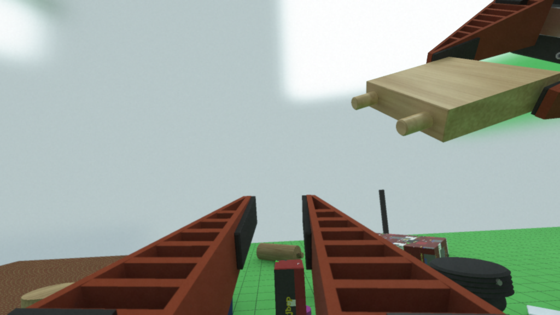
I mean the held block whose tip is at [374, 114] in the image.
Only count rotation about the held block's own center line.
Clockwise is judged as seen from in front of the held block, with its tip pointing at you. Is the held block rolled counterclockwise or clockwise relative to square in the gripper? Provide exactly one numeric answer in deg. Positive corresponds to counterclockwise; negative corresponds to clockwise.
7

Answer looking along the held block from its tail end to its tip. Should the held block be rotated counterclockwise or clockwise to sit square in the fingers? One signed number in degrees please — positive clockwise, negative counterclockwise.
-7

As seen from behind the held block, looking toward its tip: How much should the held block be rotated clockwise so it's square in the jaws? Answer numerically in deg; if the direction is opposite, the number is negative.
-7

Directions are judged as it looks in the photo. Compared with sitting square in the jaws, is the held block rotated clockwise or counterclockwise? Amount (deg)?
Counterclockwise, 7°

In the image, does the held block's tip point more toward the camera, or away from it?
Toward
